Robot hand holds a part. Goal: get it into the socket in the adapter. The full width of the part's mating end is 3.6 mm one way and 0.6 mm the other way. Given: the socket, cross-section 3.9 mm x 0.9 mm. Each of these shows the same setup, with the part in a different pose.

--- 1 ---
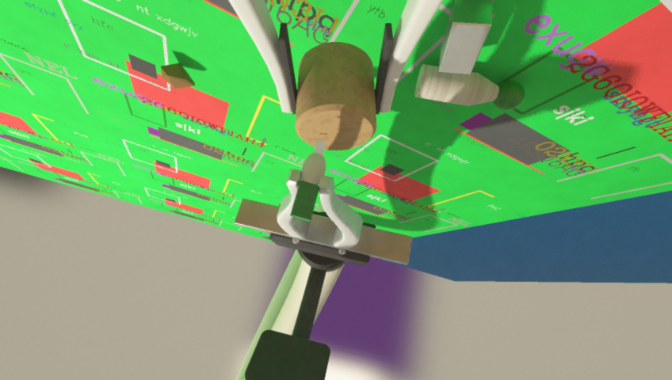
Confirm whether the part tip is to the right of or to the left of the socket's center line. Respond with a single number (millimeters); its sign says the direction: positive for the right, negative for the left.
-1
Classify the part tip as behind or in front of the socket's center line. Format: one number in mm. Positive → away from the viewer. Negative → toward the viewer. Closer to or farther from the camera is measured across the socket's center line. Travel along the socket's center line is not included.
-9
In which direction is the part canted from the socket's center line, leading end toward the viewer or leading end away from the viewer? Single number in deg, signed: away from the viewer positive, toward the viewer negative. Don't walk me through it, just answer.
-4
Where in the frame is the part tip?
[321, 141]
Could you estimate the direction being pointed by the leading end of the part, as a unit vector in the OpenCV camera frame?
[0.23, -0.92, 0.31]

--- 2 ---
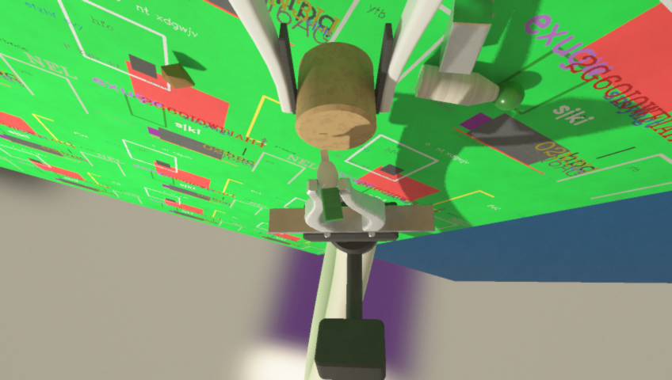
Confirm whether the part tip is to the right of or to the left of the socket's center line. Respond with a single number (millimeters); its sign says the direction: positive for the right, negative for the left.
0
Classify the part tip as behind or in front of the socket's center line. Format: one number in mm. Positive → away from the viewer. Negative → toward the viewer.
5
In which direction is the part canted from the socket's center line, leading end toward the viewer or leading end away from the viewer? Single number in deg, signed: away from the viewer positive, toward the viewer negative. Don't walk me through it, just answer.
-3
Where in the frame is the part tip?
[323, 149]
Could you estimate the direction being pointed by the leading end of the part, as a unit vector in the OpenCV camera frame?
[-0.14, -0.94, 0.31]

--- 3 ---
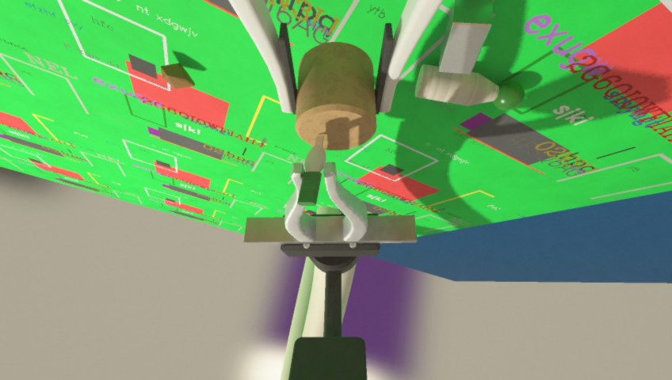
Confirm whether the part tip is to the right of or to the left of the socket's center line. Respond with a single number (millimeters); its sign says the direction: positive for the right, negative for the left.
-1
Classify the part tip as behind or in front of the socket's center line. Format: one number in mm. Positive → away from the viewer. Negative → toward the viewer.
0
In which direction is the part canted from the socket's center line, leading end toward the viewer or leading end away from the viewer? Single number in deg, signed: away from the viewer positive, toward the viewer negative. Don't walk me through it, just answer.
2
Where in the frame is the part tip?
[320, 136]
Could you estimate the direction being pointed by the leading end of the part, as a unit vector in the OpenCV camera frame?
[0.15, -0.90, 0.40]

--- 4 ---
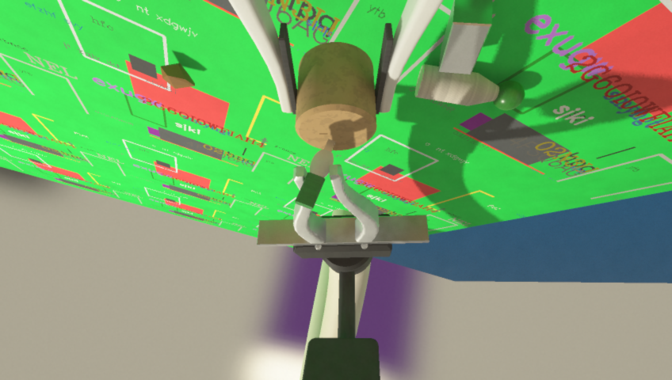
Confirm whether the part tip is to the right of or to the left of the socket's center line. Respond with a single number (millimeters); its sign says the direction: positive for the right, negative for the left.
4
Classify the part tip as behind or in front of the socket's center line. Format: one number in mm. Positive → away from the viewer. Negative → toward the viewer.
1
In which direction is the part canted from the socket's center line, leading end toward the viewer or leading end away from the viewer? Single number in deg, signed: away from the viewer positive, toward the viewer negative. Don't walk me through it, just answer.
1
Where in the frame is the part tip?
[332, 140]
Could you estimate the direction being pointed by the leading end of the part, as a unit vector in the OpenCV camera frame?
[0.35, -0.86, 0.36]

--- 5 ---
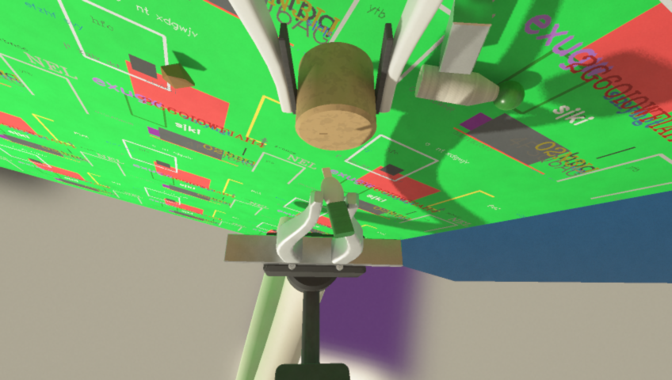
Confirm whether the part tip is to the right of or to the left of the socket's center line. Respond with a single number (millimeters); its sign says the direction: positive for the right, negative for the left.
1
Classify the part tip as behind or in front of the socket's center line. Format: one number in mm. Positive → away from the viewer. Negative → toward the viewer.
3
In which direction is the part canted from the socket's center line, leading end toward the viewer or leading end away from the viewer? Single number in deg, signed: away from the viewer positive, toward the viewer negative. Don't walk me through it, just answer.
12
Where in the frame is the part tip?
[325, 168]
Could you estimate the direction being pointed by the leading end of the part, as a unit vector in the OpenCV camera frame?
[-0.24, -0.81, 0.54]

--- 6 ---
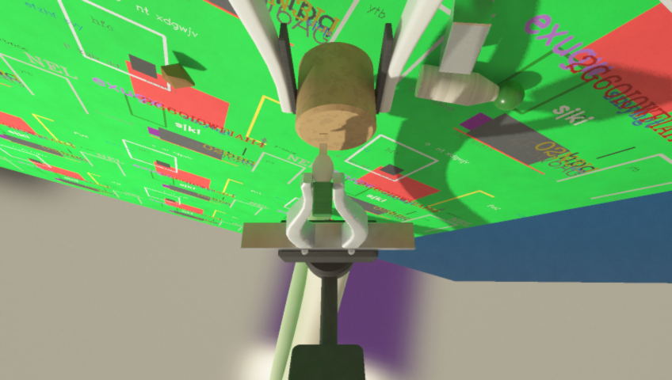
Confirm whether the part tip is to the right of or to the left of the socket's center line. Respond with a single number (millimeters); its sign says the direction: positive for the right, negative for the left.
0
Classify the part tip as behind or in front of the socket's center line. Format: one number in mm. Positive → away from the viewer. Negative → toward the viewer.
0
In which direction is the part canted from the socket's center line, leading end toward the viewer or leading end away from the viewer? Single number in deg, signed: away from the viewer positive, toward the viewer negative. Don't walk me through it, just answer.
0
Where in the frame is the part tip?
[323, 143]
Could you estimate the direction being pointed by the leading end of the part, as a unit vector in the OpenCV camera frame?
[0.00, -0.93, 0.37]

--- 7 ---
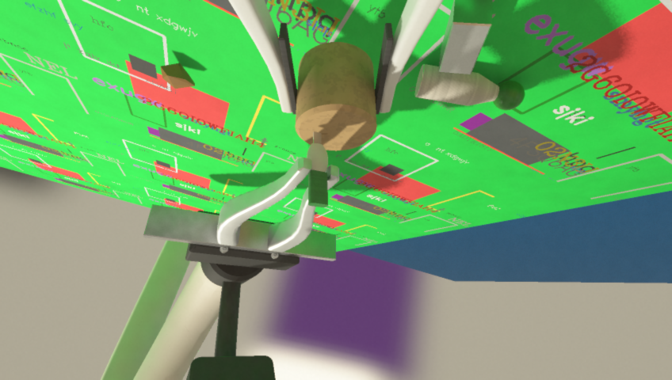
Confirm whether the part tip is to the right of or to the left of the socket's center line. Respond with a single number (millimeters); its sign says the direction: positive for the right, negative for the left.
-3
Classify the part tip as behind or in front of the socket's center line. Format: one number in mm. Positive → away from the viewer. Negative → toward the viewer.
-4
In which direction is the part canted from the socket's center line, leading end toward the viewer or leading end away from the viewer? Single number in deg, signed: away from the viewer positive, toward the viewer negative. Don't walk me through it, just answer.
0
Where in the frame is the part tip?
[317, 132]
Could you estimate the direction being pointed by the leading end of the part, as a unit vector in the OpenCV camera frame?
[-0.04, -0.93, 0.37]
